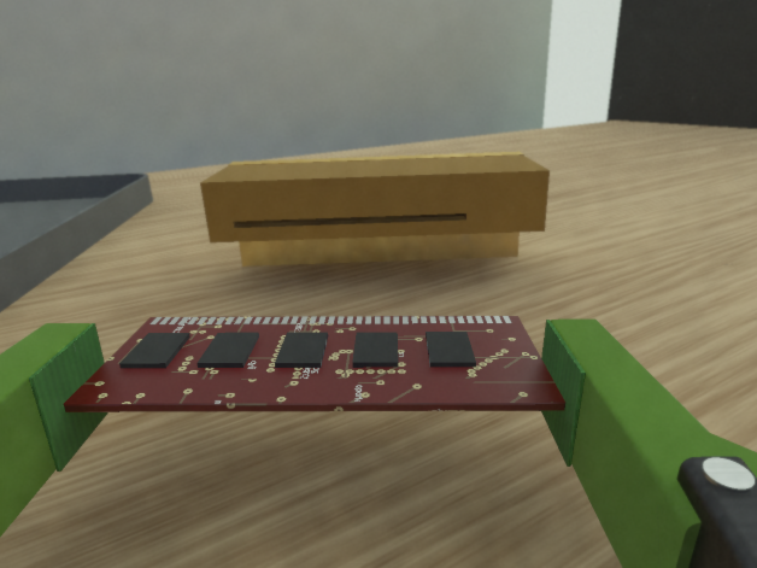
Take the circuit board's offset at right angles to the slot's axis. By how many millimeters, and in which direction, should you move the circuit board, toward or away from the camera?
2 mm toward the camera

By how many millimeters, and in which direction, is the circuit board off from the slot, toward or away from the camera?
2 mm away from the camera

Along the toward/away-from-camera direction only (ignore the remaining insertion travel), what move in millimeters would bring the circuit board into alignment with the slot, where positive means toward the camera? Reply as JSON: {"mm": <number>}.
{"mm": 2}

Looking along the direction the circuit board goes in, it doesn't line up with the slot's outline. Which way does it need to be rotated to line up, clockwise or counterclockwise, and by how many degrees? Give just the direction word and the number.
counterclockwise 1.6

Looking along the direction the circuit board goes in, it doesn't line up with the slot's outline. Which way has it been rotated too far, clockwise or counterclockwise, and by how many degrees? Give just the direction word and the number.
clockwise 1.6

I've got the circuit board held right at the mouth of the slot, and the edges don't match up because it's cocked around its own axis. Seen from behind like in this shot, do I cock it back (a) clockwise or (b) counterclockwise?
b

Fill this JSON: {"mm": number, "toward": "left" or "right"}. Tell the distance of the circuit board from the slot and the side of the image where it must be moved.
{"mm": 1, "toward": "left"}

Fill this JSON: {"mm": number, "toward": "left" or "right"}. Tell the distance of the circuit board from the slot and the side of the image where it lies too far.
{"mm": 1, "toward": "right"}
